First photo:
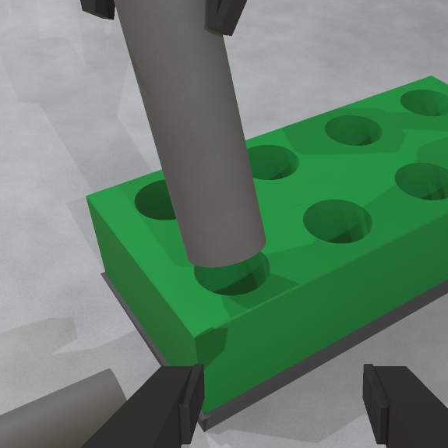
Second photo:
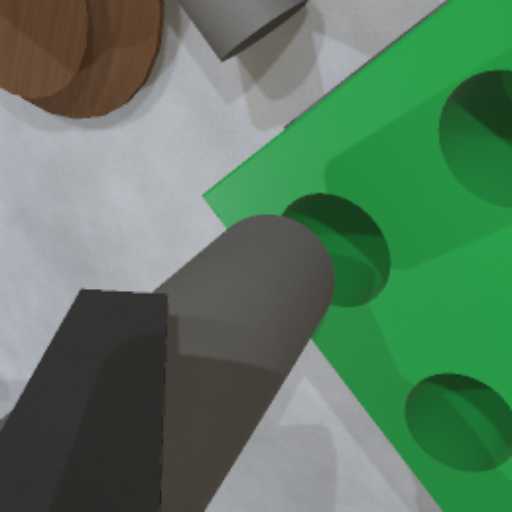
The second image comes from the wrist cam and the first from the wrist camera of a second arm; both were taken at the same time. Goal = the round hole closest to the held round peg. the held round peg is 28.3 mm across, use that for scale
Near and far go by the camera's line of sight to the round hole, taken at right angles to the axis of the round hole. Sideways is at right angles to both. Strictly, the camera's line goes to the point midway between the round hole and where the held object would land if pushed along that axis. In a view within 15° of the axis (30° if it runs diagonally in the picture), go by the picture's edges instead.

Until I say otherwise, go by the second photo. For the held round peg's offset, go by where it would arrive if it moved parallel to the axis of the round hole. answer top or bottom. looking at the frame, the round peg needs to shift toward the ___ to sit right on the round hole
bottom
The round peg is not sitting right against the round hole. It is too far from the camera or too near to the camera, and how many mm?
Too far from the camera, by 4.3 mm.
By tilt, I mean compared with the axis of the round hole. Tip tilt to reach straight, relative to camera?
19° toward the camera.
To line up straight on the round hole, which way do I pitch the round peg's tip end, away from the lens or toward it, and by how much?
Toward the lens, 19°
